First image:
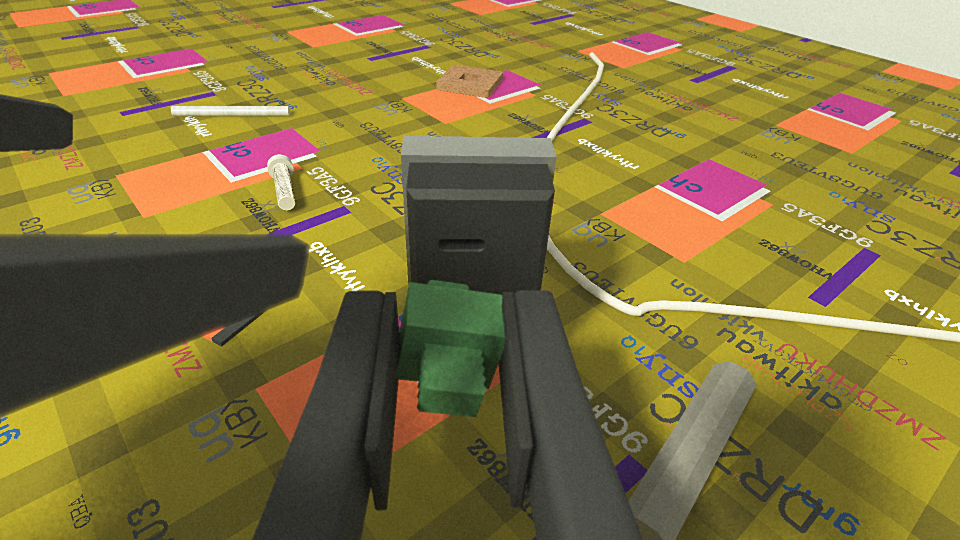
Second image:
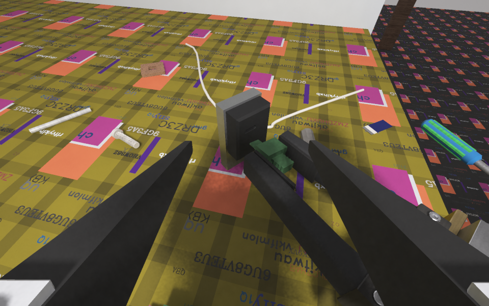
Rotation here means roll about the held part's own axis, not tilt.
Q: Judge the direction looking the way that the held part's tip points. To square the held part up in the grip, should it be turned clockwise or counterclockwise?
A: Counterclockwise
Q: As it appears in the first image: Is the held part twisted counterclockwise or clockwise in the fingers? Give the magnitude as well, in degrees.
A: 11 degrees clockwise
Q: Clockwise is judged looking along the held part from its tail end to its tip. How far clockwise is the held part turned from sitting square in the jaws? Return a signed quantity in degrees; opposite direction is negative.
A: 11
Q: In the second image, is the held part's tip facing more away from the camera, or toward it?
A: Away
